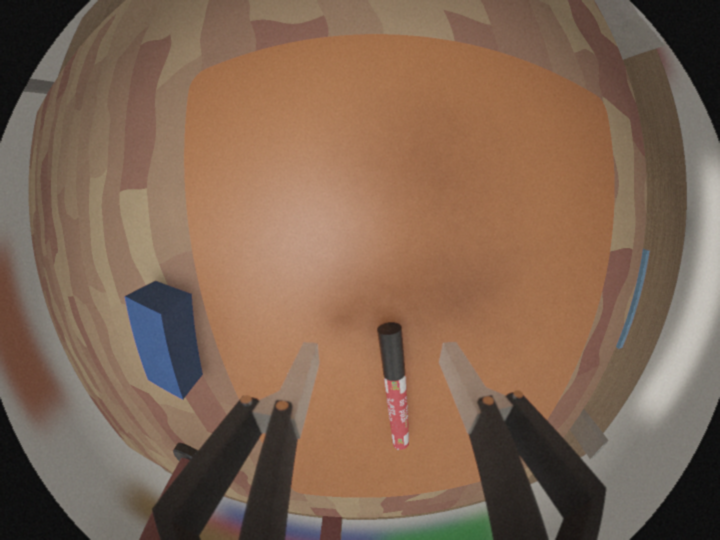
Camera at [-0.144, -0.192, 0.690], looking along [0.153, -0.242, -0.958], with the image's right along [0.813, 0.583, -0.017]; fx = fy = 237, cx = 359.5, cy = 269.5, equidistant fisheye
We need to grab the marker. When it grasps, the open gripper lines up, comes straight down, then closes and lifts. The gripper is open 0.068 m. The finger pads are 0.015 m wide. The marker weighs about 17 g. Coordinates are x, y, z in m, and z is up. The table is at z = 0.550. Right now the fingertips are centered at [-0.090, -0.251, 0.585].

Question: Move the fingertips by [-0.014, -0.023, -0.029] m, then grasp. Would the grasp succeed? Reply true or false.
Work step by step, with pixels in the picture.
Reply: Open fingertips: [291, 338] and [391, 341]
Their height above the table: 0.006 m
Way in: a finger hits the marker at [393, 359].
Answer: false

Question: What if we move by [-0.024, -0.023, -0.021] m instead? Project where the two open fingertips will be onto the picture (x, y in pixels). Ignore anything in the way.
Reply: [276, 338] and [380, 342]

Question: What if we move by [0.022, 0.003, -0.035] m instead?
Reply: [357, 336] and [451, 334]

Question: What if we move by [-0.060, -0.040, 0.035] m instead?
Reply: [177, 371] and [295, 395]
